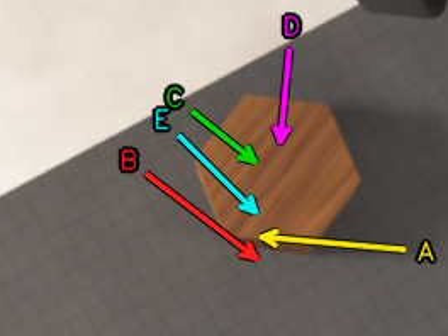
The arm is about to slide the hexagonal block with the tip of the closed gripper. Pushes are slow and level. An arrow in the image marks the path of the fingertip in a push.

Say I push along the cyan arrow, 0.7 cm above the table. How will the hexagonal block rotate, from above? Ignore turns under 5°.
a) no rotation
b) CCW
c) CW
b
